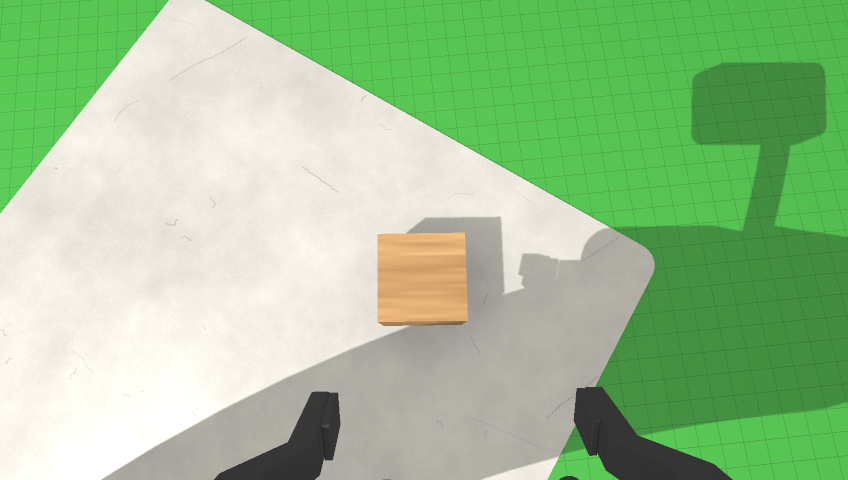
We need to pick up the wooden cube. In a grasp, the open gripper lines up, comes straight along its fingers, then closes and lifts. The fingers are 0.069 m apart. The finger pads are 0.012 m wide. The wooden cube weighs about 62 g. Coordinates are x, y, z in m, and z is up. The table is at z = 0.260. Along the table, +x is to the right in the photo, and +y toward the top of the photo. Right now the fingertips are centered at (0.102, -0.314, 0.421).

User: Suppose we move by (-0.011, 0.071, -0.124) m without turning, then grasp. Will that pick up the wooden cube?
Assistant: Yes.

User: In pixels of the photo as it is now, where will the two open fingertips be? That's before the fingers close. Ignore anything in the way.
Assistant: (359, 249) and (483, 247)
